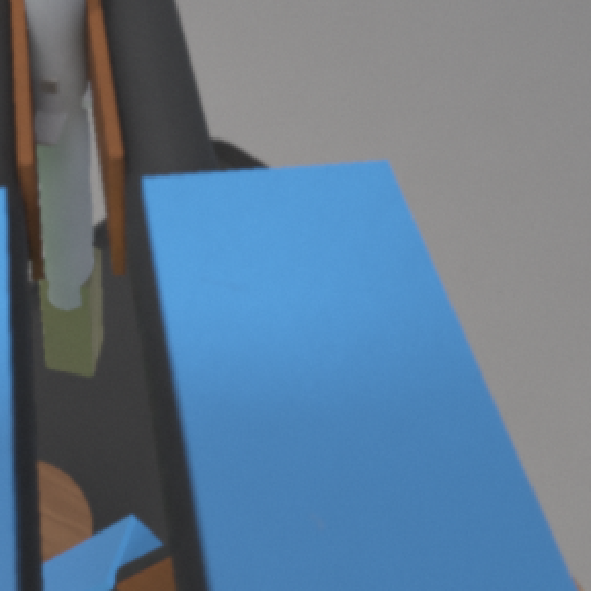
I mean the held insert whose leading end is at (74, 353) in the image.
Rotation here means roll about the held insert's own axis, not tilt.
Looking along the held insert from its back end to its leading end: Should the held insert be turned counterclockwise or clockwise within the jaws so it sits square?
Counterclockwise
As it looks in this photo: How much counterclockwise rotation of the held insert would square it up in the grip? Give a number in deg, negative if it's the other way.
+16.2
